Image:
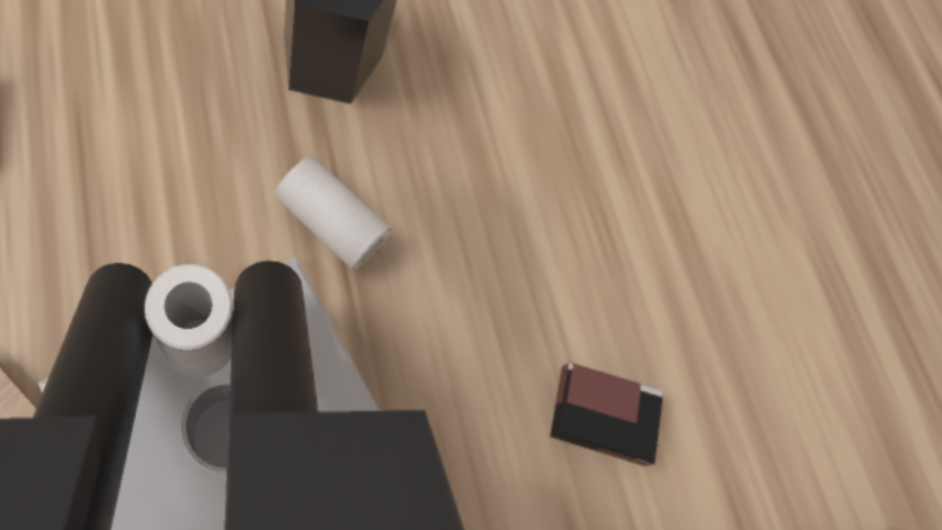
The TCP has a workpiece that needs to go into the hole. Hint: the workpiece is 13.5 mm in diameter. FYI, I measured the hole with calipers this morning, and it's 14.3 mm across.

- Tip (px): (199, 340)
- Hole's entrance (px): (226, 424)
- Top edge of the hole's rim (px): (227, 383)
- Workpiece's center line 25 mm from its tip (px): (188, 306)
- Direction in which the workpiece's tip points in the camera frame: [-0.03, 0.39, 0.92]
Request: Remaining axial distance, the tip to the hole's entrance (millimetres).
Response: Hard to tell when looking along the axis: probably 0 to 8 mm. A look from the side would settle it.
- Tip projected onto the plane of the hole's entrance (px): (199, 340)
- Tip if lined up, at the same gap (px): (226, 424)
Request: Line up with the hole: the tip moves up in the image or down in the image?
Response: Down
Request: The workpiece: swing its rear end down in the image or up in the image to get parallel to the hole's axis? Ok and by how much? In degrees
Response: 0.0°
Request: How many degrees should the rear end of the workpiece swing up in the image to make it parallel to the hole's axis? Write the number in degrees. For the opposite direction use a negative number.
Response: 0.0
